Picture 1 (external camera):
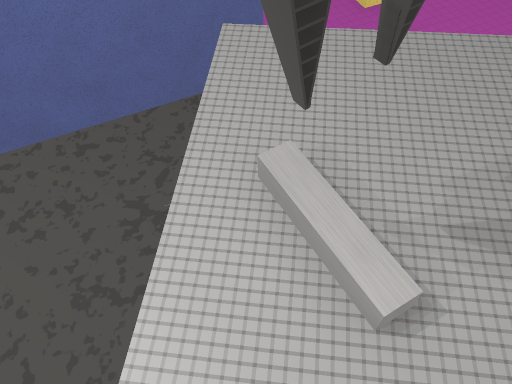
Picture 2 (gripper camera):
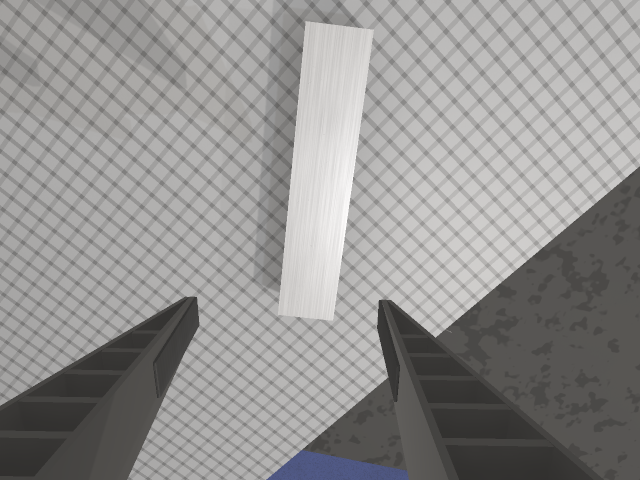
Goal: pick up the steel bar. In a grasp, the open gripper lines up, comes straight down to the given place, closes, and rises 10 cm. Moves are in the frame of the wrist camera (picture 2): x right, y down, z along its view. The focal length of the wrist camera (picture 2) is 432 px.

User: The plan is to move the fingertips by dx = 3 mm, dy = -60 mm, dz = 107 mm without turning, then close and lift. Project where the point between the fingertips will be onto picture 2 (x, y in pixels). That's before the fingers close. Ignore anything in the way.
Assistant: (307, 172)

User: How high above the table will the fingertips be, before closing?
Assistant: 12 mm

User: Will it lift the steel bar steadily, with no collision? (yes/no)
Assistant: yes

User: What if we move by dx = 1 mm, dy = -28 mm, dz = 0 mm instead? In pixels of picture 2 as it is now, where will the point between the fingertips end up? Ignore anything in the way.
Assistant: (290, 219)

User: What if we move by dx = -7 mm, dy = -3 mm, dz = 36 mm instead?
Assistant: (276, 288)
